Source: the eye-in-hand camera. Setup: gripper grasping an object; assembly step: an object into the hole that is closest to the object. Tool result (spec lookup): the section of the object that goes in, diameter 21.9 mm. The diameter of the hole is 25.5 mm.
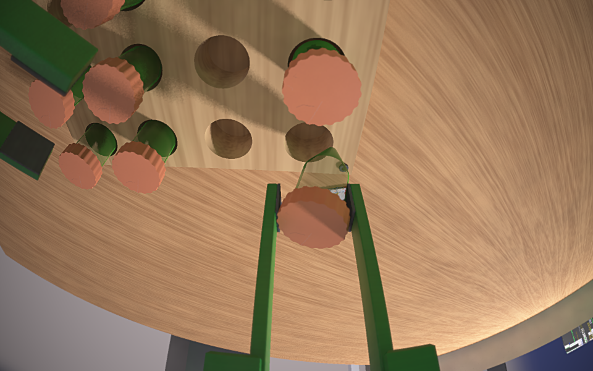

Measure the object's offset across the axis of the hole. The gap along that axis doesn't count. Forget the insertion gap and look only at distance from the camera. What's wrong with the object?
Too far from the camera.

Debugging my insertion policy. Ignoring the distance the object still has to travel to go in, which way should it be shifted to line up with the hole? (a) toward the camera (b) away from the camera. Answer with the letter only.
a

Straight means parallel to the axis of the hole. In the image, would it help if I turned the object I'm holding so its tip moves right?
No

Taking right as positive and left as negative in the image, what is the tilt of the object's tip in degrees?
13°

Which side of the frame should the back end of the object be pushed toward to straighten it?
Right

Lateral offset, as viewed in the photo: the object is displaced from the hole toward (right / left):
Right

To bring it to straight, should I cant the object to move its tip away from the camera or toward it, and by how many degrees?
Tip toward the camera, 4°

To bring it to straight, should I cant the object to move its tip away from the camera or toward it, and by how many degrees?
Tip toward the camera, 4°

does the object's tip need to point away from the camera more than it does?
no
